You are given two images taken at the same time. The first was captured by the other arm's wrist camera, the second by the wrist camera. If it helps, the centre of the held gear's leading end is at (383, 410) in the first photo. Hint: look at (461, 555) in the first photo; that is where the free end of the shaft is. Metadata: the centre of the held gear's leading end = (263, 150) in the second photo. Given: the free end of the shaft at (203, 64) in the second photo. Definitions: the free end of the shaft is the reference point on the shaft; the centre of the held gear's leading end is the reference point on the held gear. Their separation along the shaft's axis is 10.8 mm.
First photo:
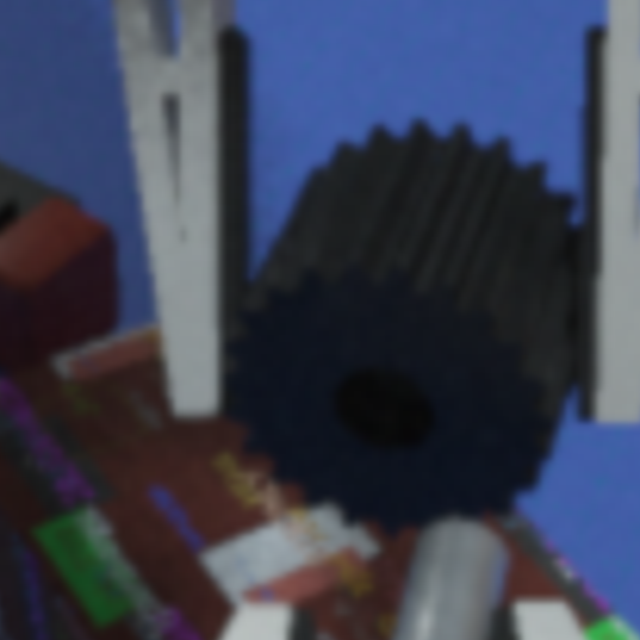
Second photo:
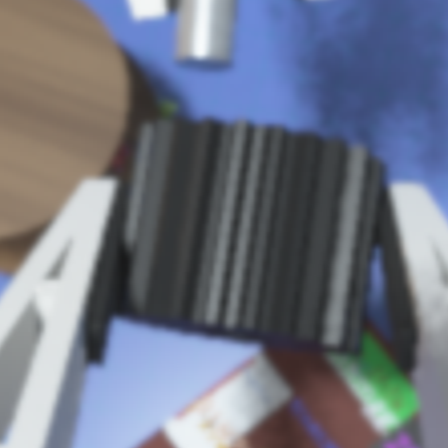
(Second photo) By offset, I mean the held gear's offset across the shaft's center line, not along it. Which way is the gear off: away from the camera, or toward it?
toward
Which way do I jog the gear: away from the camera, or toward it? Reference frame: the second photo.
away
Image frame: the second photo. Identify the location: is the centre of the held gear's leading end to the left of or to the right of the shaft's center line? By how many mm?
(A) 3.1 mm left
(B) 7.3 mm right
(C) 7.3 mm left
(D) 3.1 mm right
B
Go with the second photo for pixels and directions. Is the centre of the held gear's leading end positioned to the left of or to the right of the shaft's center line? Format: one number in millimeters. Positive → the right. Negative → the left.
7.3
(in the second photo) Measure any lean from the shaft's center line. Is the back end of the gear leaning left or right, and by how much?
Left, 4.7°
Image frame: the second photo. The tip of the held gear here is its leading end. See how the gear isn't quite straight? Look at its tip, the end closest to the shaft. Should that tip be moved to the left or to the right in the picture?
Left
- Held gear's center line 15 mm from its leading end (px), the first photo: (428, 299)
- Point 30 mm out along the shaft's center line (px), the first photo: (511, 329)
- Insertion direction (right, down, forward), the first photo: [-0.16, 0.68, -0.72]
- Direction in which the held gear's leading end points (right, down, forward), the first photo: [-0.24, 0.69, -0.68]
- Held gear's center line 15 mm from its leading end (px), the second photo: (243, 283)
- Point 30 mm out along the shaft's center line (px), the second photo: (185, 321)
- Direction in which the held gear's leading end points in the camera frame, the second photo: [0.15, -0.97, 0.17]
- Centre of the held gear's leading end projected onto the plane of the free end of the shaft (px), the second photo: (269, 56)
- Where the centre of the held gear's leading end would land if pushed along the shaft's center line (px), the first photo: (358, 496)
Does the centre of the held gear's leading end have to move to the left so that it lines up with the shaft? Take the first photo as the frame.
No
